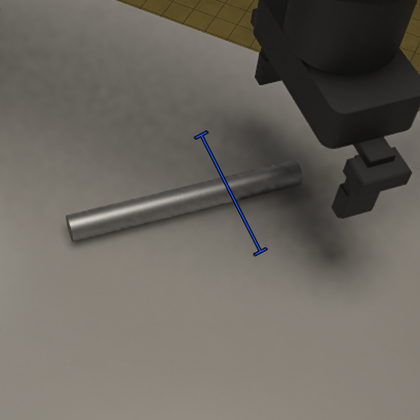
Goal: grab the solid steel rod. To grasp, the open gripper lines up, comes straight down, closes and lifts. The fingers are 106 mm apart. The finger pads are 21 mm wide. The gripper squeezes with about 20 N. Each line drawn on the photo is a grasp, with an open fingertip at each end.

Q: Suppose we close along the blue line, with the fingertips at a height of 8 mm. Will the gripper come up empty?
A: No.
